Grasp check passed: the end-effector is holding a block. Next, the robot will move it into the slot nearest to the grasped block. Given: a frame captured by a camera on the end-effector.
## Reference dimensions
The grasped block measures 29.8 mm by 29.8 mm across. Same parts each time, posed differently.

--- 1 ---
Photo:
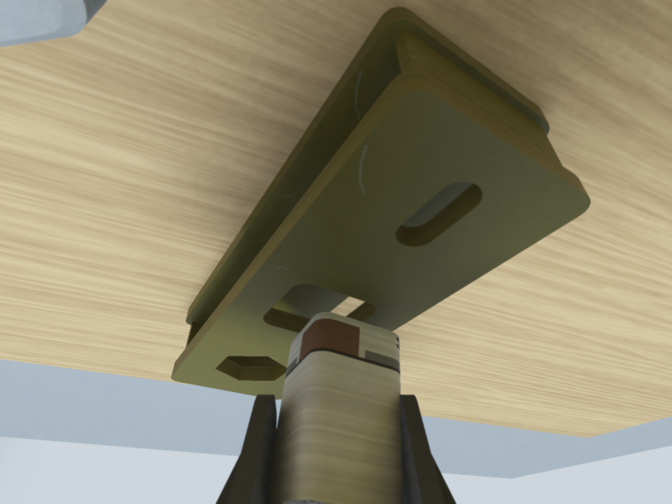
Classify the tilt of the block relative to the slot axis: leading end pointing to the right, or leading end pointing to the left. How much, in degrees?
5° right

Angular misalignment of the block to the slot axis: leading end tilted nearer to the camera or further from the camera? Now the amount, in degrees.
3° further

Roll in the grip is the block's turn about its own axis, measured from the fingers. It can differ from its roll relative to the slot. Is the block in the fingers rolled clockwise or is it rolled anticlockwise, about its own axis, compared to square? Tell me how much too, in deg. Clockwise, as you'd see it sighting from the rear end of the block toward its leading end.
25° clockwise

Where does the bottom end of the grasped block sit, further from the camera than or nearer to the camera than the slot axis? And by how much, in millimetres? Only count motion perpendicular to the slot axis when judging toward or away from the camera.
5.5 mm further

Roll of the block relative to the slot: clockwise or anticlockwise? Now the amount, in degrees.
7° anticlockwise

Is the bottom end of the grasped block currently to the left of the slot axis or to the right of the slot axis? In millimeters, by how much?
8.5 mm right
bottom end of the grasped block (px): (343, 341)
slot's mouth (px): (318, 314)
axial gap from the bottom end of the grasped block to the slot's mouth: 7.1 mm

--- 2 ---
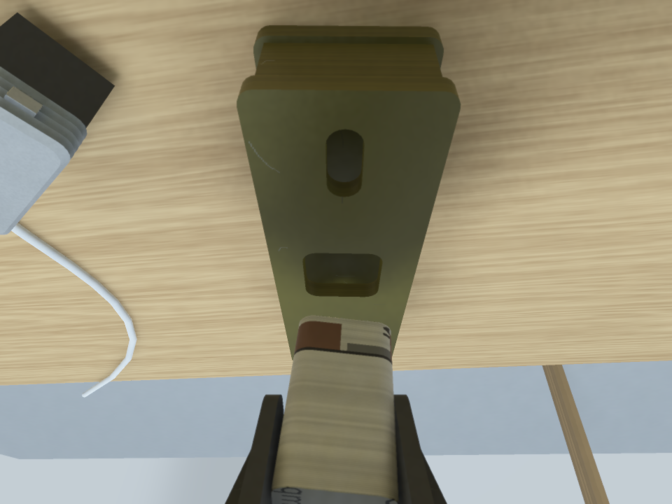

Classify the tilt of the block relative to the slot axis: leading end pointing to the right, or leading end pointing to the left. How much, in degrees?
3° right

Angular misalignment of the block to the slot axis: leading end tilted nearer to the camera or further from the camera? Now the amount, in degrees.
10° further

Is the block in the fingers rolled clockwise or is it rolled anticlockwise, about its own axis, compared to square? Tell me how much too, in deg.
5° clockwise

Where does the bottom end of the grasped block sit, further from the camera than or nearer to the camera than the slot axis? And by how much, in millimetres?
5.6 mm nearer

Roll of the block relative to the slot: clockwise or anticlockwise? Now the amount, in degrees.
5° clockwise

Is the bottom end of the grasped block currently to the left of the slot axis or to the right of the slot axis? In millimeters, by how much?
0.2 mm right
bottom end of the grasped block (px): (342, 345)
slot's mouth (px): (342, 276)
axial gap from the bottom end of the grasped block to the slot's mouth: 32.2 mm
